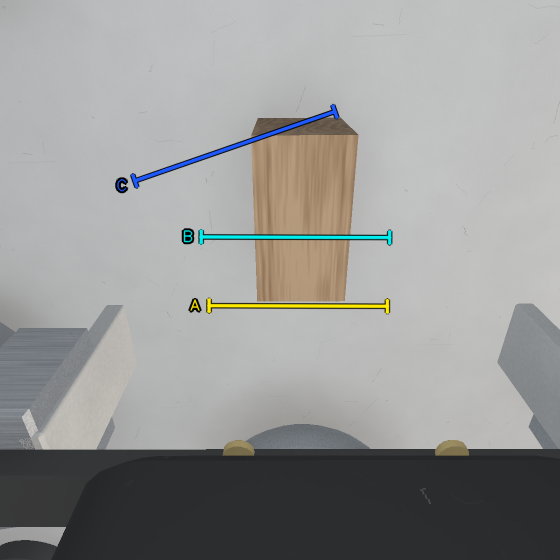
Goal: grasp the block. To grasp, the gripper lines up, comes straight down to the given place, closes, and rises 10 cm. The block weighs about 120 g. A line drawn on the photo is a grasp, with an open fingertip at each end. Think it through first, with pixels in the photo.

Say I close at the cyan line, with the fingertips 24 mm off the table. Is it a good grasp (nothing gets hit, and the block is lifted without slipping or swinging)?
Open fingertips: (201, 236) and (389, 237)
Way in: clear.
The fingers overlap it by 32 mm from their tips.
Width at the pads: 44 mm
Once gripped, the pads press on it head-on.
Weight: about 120 g
Center of mass: (300, 207), 19 mm horizontally from the middle of where it's gripped
The pads can hold that.
Answer: Yes
